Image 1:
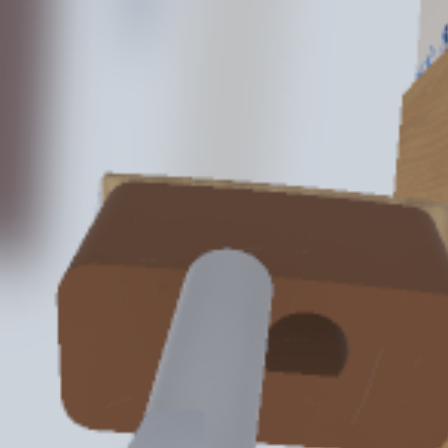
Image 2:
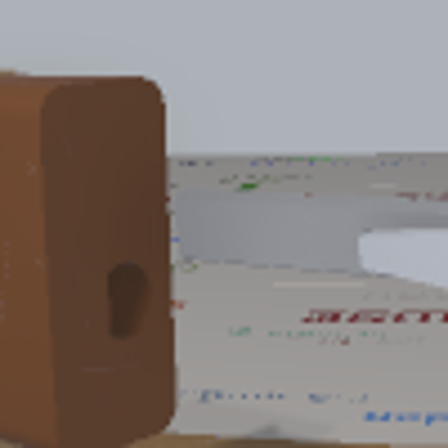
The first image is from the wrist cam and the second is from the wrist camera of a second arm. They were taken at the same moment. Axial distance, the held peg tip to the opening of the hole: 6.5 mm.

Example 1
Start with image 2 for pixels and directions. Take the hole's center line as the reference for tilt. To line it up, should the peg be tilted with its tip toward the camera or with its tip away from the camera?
Tilt it 3.3° with its tip toward the camera.
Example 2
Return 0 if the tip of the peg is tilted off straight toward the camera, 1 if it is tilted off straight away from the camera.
1
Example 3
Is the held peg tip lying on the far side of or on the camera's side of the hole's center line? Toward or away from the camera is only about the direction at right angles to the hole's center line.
Far side
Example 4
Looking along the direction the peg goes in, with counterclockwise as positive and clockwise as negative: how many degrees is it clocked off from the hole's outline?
5.1°
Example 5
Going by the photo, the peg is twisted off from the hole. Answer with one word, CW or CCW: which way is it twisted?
CCW
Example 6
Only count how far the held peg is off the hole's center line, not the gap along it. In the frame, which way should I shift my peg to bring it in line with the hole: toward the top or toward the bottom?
bottom
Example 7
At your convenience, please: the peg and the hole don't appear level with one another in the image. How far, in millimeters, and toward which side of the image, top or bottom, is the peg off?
Toward the top, 18.7 mm
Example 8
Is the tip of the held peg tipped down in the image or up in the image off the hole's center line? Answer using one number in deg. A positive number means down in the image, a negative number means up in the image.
1.2
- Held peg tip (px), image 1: (228,288)
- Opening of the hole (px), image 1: (304,351)
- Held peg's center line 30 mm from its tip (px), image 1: (209,382)
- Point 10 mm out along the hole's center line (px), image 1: (305,377)
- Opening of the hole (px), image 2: (125,301)
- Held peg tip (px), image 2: (190,224)
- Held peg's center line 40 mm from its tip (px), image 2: (330,233)
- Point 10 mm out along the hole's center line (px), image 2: (158,306)
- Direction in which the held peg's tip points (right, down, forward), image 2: [-0.76, 0.01, 0.64]
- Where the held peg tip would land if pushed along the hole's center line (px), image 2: (169,221)
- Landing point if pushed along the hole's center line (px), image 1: (230,274)
